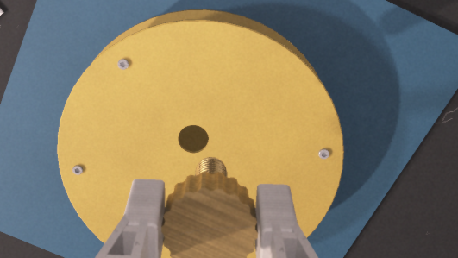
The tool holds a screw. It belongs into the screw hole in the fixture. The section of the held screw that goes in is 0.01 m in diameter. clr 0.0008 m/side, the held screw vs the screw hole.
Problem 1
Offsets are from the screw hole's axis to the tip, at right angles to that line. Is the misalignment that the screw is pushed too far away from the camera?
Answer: No
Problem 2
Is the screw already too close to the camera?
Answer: Yes
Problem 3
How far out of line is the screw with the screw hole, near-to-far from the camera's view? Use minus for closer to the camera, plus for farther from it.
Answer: -4.6 mm
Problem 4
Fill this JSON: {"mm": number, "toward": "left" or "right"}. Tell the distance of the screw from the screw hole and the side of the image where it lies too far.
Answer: {"mm": 6.9, "toward": "right"}
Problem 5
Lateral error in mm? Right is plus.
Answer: 6.9 mm
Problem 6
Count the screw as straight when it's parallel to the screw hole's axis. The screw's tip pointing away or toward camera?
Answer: away
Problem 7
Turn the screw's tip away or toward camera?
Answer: toward
